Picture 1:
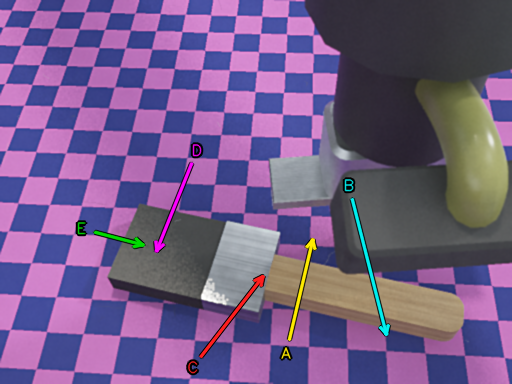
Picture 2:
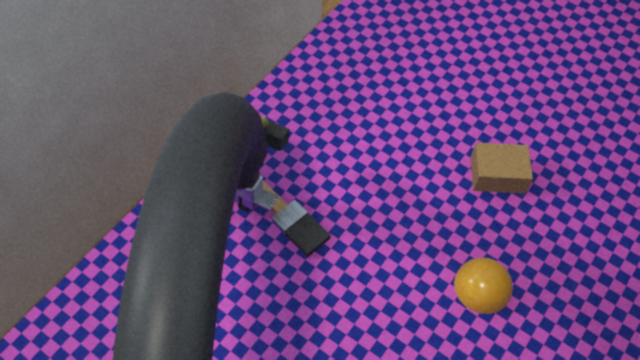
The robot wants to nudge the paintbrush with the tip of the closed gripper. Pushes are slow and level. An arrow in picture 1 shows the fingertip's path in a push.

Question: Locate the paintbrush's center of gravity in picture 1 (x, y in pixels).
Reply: [259, 274]
